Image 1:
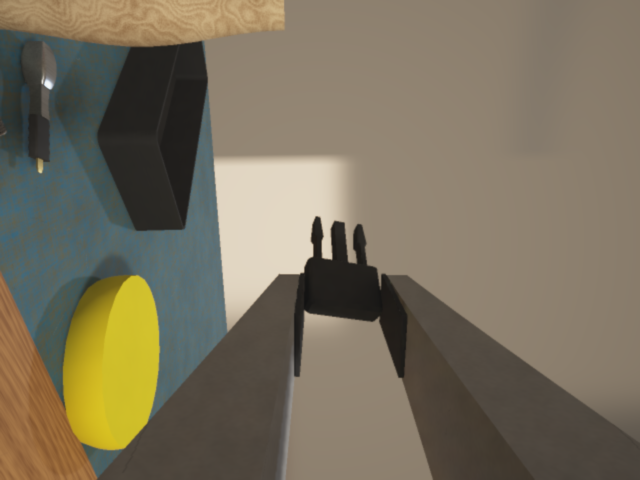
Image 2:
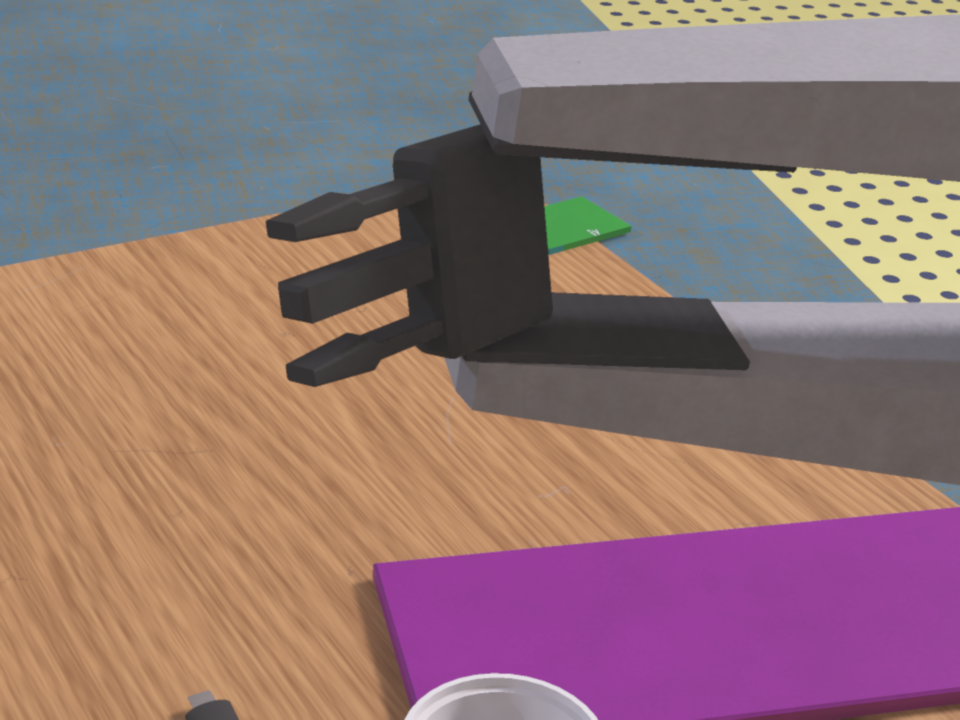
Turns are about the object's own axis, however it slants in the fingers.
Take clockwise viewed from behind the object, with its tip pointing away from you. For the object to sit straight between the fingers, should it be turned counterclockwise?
Yes
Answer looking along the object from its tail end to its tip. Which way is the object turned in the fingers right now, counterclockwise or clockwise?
Clockwise
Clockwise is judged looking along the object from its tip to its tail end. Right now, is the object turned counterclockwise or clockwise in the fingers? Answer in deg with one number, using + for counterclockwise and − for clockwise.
+16
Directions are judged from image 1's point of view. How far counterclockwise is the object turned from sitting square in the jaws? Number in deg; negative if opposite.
-16
